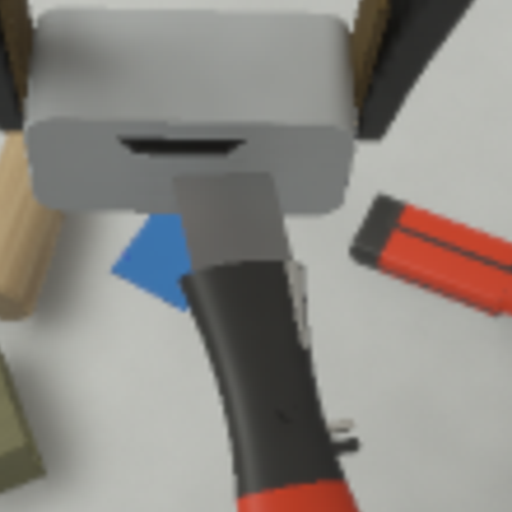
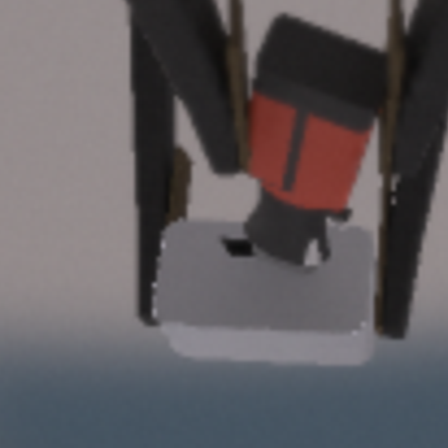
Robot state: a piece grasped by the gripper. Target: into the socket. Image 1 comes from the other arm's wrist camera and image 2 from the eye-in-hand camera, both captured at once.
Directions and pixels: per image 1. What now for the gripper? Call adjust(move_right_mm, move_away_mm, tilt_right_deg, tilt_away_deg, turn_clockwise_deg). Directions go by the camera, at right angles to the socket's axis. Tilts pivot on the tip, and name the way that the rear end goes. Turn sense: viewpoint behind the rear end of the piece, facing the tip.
adjust(-4.6, -3.4, -13, -7, -16)
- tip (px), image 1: [219, 177]
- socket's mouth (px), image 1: [180, 147]
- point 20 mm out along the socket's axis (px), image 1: [176, 302]
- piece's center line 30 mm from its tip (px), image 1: [276, 421]
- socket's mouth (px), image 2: [260, 248]
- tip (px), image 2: [281, 261]
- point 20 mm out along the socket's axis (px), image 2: [240, 196]
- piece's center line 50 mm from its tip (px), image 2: [305, 154]
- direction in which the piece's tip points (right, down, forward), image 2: [-0.07, 0.41, 0.91]
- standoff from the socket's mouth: 2 mm
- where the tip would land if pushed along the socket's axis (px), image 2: [283, 266]
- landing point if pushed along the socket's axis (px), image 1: [219, 163]
